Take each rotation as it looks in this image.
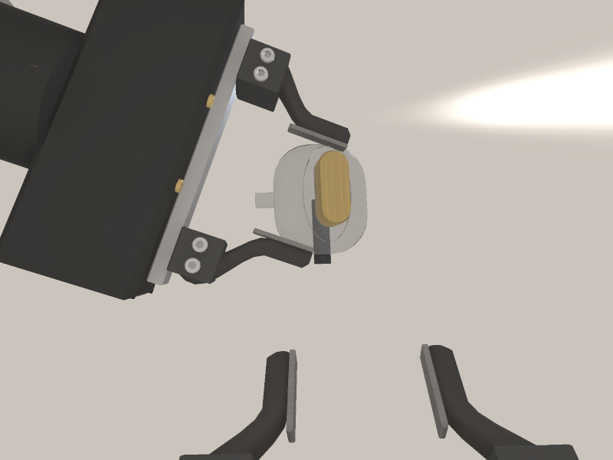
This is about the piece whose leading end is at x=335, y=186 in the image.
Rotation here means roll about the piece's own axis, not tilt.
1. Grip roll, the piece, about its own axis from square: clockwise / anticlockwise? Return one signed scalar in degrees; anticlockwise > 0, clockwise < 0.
21
